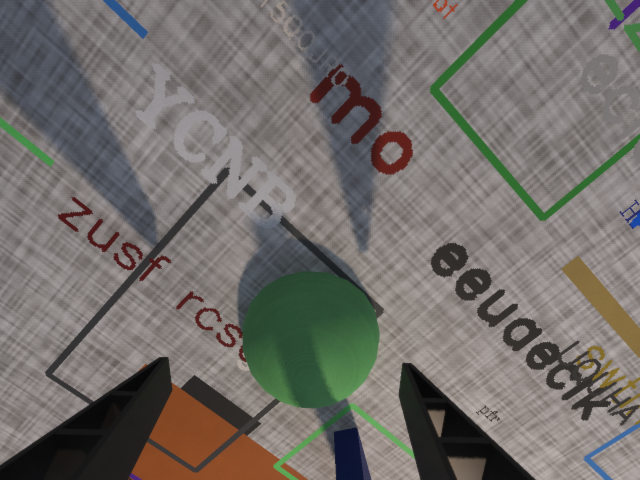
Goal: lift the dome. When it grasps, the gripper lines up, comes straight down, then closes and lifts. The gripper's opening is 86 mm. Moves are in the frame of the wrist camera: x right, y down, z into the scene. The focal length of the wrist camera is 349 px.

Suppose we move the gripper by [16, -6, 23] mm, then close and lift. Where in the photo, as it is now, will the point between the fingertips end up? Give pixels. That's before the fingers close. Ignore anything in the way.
[327, 342]

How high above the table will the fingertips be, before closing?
16 mm

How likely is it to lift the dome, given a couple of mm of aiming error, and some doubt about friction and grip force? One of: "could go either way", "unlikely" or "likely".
could go either way

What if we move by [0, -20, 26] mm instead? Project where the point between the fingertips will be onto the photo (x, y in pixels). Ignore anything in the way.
[291, 308]

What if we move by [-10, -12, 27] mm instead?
[270, 327]

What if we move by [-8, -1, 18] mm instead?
[270, 358]

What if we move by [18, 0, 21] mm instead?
[333, 357]

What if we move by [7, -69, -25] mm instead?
[299, 181]

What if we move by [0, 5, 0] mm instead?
[285, 390]

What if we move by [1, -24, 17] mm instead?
[291, 304]
